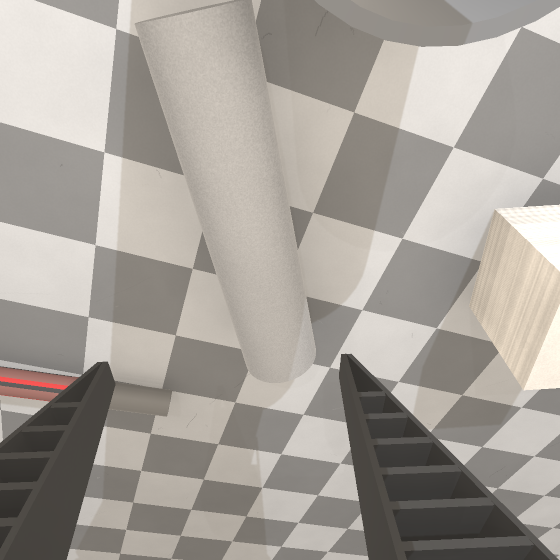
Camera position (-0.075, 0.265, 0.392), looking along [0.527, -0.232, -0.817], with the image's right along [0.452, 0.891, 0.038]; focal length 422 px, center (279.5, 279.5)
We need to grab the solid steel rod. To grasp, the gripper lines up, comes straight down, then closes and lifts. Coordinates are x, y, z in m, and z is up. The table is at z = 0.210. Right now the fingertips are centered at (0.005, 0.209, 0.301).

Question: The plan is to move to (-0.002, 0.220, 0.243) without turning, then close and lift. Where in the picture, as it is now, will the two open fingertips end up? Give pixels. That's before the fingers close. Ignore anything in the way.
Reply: (161, 243) and (334, 239)

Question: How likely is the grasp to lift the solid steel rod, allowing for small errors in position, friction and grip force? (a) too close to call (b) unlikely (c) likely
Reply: b

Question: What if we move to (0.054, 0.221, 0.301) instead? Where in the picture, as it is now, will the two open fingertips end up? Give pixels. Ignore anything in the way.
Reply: (229, 443) and (421, 436)

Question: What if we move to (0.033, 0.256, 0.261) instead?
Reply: (281, 297) and (458, 292)

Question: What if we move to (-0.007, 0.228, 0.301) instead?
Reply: (138, 324) and (386, 316)

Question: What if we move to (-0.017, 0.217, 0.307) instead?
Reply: (73, 328) and (339, 320)

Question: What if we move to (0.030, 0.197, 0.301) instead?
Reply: (131, 428) and (334, 420)

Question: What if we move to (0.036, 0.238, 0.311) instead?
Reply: (241, 425) and (466, 417)

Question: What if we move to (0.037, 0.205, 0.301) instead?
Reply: (162, 431) and (362, 424)

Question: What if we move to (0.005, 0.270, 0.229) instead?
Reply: (279, 191) and (447, 187)
